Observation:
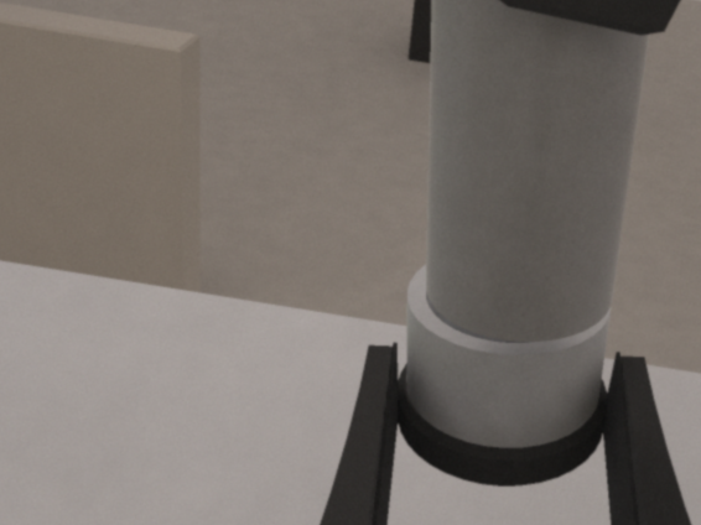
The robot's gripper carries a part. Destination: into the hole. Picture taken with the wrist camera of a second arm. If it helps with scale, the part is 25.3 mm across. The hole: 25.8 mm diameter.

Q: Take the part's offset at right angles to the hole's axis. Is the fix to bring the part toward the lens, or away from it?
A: Away from the lens, 15.0 mm.
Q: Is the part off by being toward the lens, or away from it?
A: Toward the lens, 15.0 mm.
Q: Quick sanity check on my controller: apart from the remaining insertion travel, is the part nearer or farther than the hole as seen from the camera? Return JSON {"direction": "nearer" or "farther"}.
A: {"direction": "nearer"}
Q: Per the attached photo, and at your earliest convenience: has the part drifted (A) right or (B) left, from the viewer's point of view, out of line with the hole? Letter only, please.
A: A
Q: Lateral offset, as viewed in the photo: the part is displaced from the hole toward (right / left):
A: Right
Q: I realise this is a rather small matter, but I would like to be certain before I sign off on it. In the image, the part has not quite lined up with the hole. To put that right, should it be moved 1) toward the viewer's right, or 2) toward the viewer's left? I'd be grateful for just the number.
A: 2
